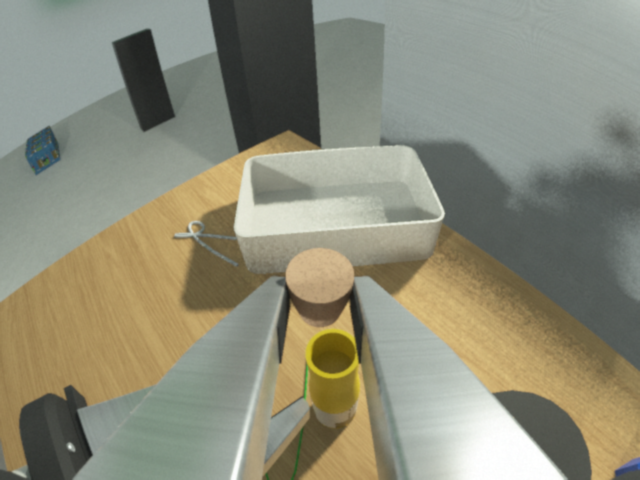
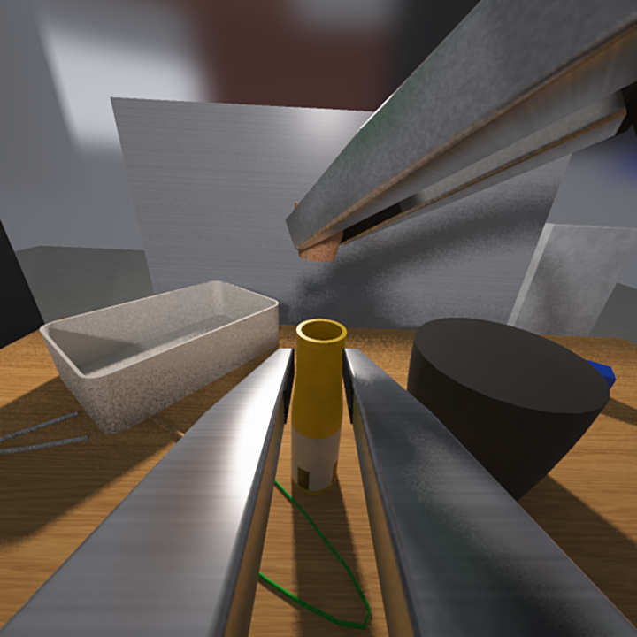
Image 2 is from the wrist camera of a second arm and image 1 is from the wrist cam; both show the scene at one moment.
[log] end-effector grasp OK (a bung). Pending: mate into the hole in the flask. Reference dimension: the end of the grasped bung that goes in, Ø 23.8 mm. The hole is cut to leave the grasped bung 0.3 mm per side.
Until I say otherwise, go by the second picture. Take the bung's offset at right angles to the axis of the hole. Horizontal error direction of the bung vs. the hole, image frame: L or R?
L
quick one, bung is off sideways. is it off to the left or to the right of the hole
to the left
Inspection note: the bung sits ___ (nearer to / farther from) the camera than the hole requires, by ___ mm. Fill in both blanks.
Nearer to, 2.2 mm
